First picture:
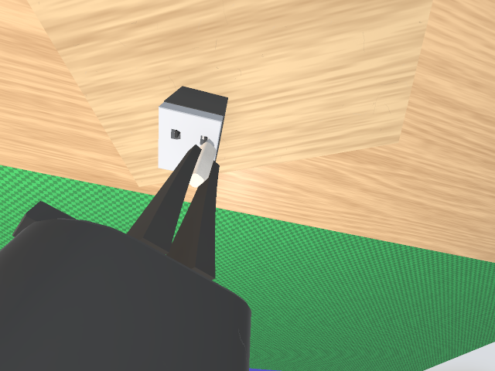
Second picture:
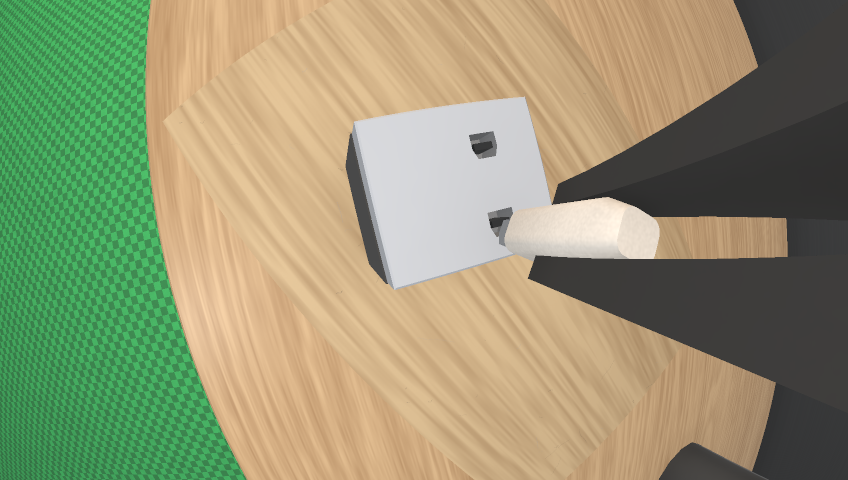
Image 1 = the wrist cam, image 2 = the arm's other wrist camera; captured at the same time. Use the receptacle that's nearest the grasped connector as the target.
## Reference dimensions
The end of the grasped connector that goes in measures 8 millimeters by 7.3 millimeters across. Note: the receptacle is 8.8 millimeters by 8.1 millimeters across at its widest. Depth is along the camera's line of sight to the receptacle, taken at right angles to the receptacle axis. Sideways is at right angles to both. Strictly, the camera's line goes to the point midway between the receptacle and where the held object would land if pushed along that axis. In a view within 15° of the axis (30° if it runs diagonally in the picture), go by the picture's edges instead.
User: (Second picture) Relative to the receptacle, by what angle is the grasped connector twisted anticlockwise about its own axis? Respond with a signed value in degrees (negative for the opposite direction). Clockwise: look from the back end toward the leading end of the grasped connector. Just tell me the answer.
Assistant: -35
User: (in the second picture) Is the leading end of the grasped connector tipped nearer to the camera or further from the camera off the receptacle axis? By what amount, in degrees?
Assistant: 2° further
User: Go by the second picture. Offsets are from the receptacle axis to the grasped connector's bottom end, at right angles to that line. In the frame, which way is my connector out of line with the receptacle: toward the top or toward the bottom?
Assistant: bottom
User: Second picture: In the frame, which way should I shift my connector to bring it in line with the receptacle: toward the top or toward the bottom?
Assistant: top
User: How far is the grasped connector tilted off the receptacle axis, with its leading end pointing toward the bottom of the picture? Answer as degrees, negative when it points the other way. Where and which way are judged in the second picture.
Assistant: +1
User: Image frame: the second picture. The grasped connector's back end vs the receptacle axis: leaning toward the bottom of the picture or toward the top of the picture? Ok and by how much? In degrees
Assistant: 1° up
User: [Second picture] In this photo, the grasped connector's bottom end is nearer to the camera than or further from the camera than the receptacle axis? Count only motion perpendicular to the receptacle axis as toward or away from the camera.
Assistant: further
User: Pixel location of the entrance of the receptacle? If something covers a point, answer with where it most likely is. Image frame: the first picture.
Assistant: (204, 141)
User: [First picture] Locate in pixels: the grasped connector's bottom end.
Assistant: (209, 144)
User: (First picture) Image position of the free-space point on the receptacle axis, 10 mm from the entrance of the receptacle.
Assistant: (203, 145)
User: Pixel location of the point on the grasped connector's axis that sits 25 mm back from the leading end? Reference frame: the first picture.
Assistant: (203, 158)
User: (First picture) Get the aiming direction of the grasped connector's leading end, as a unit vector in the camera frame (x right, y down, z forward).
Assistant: [0.03, -0.59, 0.80]
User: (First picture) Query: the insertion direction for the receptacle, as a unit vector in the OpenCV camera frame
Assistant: [-0.01, -0.57, 0.82]
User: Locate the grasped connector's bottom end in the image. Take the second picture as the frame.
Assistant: (510, 235)
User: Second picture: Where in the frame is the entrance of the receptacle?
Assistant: (502, 222)
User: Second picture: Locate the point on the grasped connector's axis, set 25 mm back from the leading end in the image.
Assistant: (554, 236)
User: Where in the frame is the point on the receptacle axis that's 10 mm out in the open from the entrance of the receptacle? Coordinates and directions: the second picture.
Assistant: (517, 221)
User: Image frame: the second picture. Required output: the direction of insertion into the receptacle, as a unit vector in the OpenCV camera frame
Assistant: [-0.24, -0.03, 0.97]
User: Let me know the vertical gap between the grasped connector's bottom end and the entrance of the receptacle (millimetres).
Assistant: 3.9
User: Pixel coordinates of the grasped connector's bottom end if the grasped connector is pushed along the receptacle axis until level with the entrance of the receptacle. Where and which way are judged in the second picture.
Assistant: (504, 235)
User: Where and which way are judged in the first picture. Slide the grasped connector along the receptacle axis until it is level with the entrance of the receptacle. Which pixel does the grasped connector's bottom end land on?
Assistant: (209, 142)
